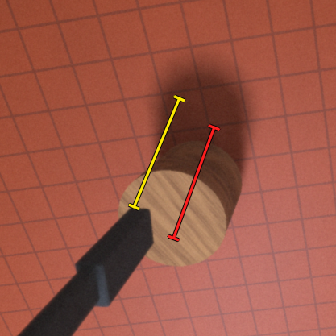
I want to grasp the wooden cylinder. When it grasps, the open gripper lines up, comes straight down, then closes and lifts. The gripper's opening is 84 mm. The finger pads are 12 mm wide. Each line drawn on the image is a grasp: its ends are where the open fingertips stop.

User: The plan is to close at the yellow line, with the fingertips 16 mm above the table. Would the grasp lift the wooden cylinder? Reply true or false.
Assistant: false
